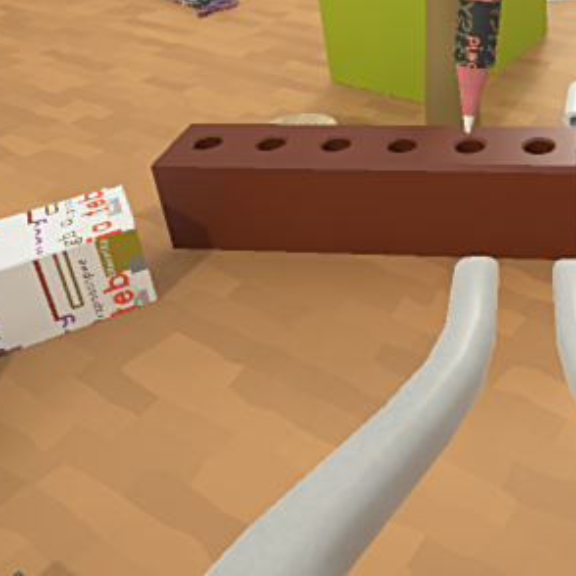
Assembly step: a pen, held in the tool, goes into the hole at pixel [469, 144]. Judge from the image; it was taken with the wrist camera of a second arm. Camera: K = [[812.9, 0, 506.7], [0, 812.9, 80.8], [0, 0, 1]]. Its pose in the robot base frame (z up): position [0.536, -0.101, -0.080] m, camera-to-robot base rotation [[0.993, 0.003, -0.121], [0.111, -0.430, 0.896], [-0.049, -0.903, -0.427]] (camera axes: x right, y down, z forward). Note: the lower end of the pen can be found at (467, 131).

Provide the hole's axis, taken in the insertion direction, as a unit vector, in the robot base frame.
[0.00, 0.00, -1.00]
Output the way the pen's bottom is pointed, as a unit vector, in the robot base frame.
[-0.14, -0.14, -0.98]
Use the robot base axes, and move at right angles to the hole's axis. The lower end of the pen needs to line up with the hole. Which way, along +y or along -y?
+y
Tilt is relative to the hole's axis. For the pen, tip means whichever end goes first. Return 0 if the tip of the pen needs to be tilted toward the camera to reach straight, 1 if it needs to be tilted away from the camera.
1
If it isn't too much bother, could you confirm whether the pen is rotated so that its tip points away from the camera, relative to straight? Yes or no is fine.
No
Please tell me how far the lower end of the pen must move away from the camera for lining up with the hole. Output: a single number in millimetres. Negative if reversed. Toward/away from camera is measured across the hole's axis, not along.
79
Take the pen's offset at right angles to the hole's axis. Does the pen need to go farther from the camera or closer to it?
Farther from the camera, by 79 mm.
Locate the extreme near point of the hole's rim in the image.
(470, 152)
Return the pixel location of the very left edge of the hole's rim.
(455, 146)
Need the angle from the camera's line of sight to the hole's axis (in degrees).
60.5°
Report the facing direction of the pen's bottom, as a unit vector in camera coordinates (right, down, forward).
[-0.10, 0.95, 0.31]
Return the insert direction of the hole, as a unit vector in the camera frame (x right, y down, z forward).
[0.05, 0.90, 0.43]
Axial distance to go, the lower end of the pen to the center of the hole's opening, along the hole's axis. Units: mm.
48 mm
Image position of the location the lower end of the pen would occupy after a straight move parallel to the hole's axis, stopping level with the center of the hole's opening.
(482, 316)
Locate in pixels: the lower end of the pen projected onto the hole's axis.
(458, 1)
